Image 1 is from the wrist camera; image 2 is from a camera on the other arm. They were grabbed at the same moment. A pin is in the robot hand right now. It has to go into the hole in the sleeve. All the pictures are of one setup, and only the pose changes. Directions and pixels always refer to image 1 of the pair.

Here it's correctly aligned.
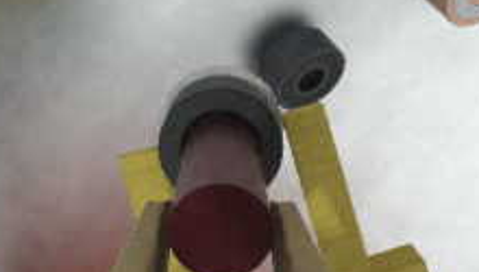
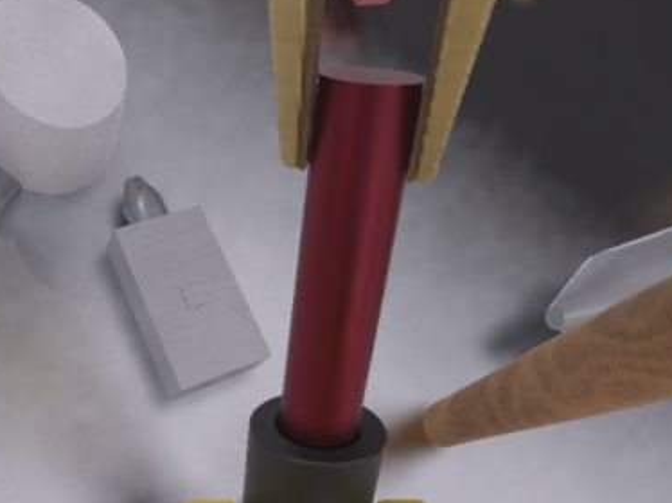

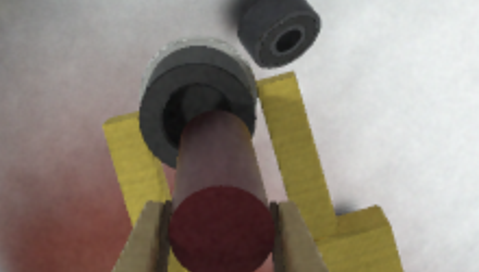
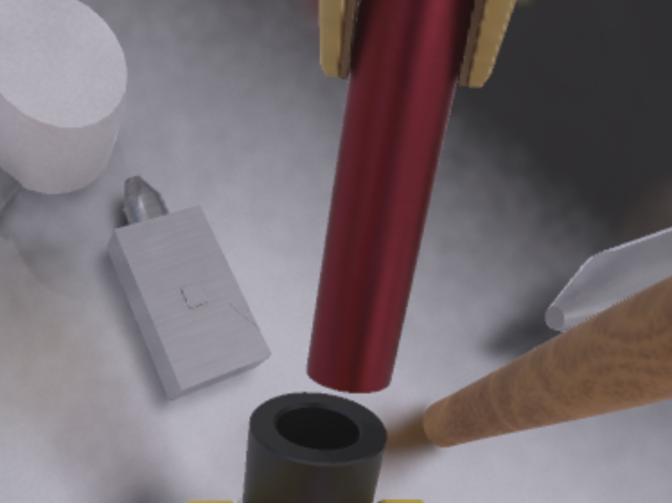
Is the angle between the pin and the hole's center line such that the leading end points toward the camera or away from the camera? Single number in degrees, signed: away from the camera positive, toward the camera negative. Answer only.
4
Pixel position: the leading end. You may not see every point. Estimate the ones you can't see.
(215, 144)
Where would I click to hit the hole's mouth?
(197, 119)
